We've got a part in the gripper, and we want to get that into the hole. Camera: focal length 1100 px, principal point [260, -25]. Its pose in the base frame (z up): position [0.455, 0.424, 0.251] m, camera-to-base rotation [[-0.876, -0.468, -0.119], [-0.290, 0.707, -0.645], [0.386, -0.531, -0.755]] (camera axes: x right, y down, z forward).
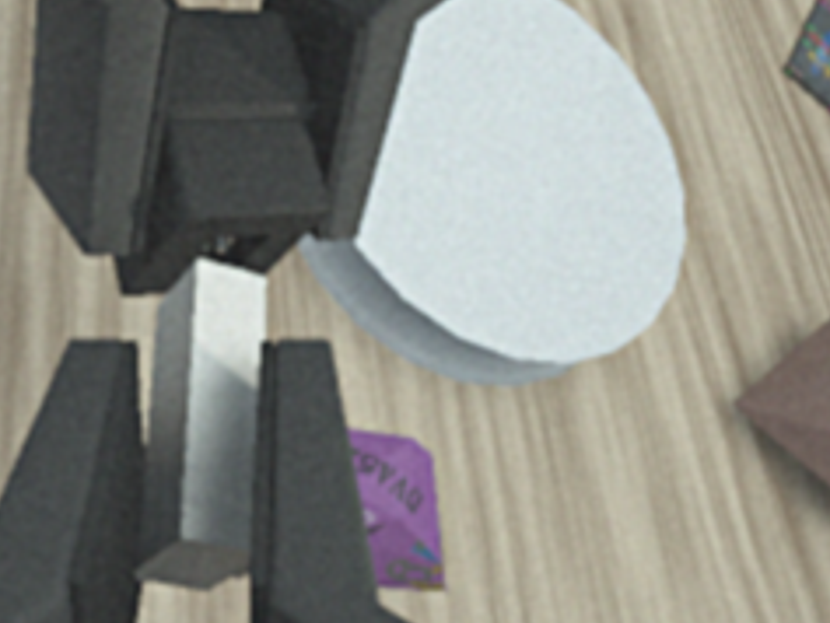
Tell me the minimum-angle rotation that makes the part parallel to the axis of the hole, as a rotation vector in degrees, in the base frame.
[-2, -3, 18]
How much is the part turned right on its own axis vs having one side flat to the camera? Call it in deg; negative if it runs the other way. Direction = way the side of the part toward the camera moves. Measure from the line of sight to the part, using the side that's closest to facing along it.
24
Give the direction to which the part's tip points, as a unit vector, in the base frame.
[0.23, -0.96, -0.15]
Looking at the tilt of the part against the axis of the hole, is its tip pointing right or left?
Right
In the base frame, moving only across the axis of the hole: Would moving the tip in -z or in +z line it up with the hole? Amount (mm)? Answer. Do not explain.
8.8 mm -z
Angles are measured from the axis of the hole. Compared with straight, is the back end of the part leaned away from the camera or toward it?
Toward the camera
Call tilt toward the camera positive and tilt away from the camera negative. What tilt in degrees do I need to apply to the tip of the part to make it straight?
+12°
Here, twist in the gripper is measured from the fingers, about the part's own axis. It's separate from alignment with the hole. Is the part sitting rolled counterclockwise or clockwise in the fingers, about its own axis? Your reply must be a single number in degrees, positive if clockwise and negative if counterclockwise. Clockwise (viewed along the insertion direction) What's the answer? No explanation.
29
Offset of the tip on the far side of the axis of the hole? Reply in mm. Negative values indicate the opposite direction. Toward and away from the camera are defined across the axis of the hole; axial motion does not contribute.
-10.7
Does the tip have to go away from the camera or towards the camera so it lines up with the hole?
Away
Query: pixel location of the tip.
[210, 289]
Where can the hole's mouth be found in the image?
[224, 255]
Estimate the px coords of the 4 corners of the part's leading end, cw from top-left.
[199, 257], [265, 275], [221, 319], [157, 302]
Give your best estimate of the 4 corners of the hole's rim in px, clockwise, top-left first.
[211, 237], [272, 233], [235, 272], [176, 277]
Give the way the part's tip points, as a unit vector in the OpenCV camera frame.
[0.02, -0.71, 0.71]
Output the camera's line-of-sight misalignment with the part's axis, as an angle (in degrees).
61
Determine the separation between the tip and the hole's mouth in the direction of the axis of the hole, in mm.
6.6
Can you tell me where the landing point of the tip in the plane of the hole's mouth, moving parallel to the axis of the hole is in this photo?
[194, 222]
